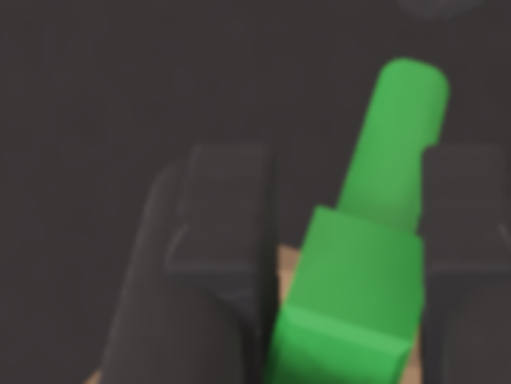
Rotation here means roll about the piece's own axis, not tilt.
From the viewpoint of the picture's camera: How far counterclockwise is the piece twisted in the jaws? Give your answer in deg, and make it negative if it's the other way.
-15
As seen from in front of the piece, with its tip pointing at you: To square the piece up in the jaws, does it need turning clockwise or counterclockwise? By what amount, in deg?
Clockwise, 15°
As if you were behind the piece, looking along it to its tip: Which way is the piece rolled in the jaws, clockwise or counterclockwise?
Clockwise
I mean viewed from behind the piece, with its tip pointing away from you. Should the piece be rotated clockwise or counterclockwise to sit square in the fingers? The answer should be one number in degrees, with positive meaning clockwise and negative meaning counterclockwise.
-15
